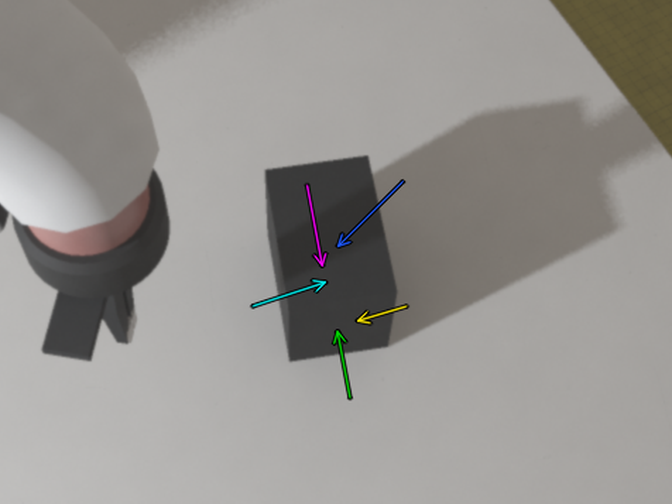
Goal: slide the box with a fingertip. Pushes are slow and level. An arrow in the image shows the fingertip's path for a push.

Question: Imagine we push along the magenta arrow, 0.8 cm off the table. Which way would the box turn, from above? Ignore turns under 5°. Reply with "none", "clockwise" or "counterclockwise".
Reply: none
